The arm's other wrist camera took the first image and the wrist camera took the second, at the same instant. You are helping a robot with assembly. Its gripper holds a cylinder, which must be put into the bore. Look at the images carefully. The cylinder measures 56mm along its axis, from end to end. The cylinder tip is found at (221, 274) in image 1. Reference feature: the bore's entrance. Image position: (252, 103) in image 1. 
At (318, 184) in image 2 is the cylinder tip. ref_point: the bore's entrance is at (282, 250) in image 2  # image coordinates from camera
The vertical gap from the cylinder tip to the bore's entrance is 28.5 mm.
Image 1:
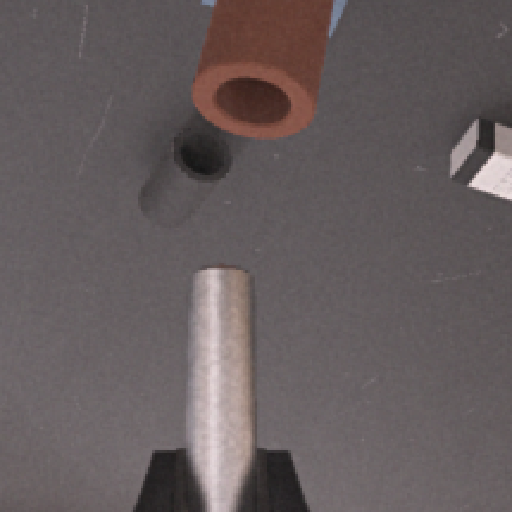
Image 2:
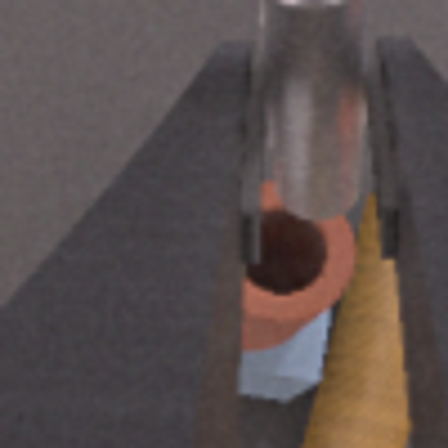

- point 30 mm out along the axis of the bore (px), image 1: (215, 276)
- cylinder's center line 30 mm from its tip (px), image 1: (221, 492)
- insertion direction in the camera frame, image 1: [0.18, -0.96, 0.23]
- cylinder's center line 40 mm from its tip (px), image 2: (314, 33)
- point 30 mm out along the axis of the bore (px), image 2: (326, 199)
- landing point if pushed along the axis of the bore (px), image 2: (277, 234)
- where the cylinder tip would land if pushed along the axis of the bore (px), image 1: (256, 112)

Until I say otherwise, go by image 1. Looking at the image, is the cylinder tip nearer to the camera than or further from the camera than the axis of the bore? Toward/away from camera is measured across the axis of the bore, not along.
further

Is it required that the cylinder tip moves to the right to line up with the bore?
no

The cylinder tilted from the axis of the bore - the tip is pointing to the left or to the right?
left

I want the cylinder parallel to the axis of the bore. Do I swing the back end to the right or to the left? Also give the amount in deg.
left, 11°

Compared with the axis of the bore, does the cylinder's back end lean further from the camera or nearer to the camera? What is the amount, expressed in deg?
further, 6°

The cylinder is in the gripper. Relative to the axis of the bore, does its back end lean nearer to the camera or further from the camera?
further

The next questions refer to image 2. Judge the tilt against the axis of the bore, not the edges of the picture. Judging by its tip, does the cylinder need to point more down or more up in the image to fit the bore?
up

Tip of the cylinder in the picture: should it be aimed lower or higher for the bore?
higher
